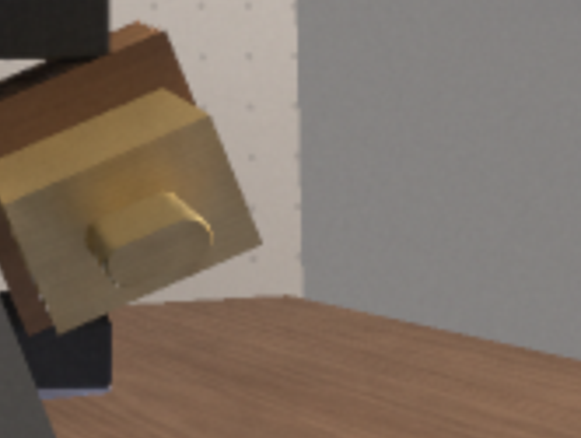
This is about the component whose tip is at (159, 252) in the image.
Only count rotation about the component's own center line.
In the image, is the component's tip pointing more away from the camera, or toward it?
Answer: toward
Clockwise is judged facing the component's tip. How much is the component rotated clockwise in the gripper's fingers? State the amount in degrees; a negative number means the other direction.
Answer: -22
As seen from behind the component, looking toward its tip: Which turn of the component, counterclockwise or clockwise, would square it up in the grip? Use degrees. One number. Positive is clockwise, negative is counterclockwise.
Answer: -22
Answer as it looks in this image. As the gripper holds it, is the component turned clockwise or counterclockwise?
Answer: counterclockwise
